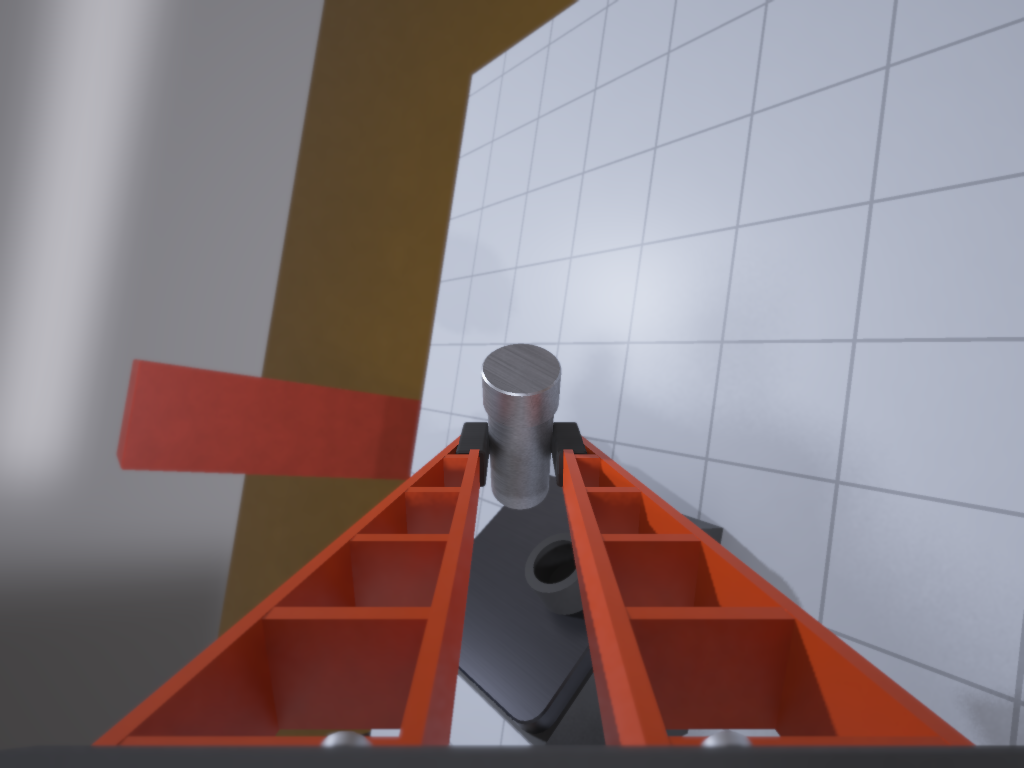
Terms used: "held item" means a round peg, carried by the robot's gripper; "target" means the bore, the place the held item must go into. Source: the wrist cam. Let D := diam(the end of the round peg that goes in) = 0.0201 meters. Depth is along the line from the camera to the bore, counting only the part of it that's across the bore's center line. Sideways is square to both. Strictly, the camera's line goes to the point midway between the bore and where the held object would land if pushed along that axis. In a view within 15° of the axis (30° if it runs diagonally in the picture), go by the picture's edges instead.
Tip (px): (519, 485)
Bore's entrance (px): (556, 561)
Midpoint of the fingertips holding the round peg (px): (520, 437)
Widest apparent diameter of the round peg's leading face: 58 px
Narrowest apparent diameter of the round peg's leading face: 47 px
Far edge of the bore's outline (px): (546, 546)
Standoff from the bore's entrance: 48.9 mm
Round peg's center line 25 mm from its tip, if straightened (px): (485, 433)
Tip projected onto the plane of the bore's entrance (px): (575, 569)
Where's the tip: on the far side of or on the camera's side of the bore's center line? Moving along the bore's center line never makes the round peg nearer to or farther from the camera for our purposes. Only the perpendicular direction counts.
Camera's side
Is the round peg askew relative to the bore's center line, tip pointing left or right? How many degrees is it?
20° left
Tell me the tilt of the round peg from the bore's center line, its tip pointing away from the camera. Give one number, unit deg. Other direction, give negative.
22
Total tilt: 29°
